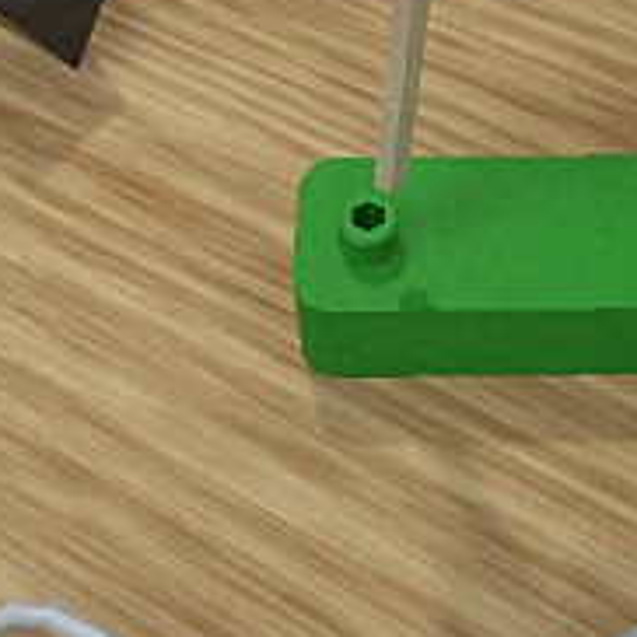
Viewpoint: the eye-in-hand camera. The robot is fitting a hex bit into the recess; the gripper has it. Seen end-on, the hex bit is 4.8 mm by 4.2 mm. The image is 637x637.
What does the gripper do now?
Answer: Tilt the hex bit's back end 5 degrees to the left, pivoting on its bottom. Shift the hex bit 3.1 mm to the left and 1.4 mm away from the viewer. Then slide it straight in.
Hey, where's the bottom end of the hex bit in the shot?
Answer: (390, 180)
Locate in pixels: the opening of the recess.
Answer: (368, 216)
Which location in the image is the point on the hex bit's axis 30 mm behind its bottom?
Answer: (409, 20)
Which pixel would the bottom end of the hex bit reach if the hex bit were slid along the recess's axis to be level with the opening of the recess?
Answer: (391, 224)
